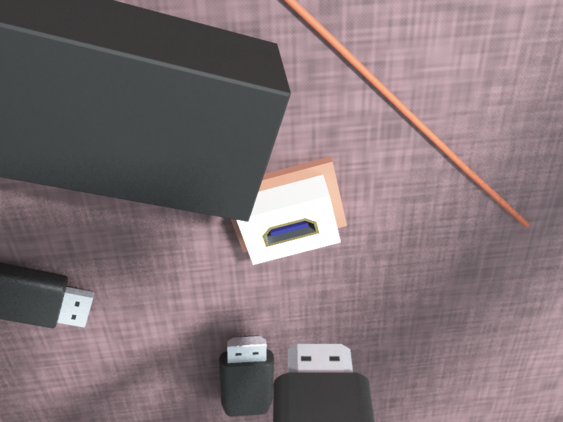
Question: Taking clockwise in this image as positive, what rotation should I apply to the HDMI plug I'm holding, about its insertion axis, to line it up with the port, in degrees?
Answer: -14°
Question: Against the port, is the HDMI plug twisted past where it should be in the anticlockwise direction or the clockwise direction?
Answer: clockwise
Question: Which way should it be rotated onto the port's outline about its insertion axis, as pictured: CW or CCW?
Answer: CCW
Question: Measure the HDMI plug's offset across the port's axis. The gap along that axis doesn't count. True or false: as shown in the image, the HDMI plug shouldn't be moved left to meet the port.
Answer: False
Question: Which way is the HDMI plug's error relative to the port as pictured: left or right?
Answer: Right
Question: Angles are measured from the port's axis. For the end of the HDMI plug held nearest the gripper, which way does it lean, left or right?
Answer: left
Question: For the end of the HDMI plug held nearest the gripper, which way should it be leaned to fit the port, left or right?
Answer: right
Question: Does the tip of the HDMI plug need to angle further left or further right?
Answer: Further left
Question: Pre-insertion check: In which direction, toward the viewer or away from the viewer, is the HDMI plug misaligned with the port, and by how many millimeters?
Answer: Toward the viewer, 0.8 mm
